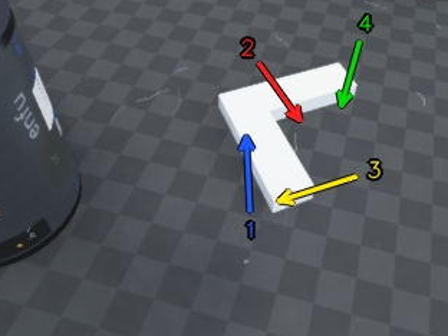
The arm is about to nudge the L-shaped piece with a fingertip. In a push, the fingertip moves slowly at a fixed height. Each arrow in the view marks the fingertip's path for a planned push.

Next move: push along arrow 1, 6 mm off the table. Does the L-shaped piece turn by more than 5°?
No
